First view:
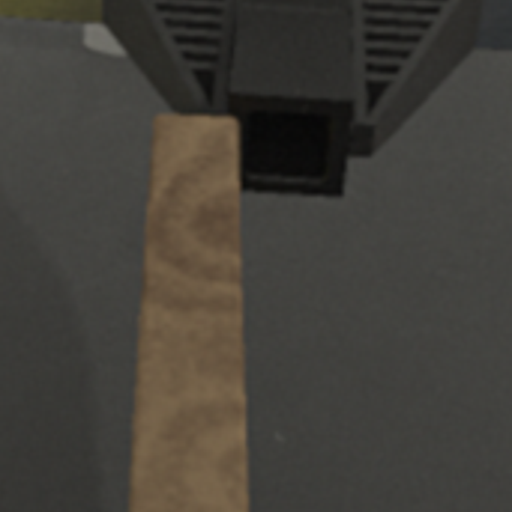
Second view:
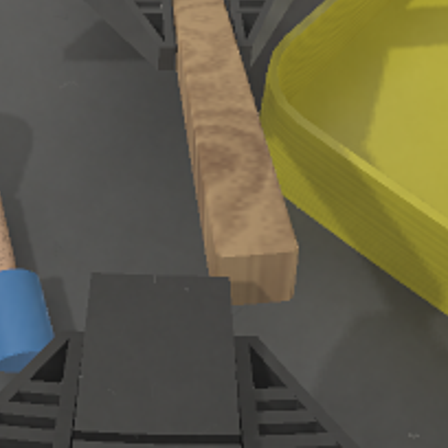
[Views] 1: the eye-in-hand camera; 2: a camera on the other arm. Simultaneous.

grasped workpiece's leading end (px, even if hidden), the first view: (193, 144)
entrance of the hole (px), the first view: (287, 147)
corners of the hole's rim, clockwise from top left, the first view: (248, 110), (332, 116), (325, 181), (244, 176)
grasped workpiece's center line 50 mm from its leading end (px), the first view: (188, 444)
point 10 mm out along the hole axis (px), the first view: (286, 190)
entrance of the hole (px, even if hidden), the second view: (159, 317)
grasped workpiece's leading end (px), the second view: (256, 279)
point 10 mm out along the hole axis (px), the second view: (160, 265)
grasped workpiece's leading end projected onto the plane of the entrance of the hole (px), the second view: (258, 305)
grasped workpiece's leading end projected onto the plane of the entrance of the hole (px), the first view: (196, 125)

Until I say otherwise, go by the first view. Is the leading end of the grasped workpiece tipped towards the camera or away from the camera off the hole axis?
towards

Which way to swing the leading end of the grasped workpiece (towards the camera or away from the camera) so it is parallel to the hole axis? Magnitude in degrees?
away, 3°

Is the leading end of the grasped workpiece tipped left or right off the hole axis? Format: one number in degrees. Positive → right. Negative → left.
-5

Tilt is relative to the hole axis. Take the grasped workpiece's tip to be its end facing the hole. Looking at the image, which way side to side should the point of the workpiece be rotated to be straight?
Right

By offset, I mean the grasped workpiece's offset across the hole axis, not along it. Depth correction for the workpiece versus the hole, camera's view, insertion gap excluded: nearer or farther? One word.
farther

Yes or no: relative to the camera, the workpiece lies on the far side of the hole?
No
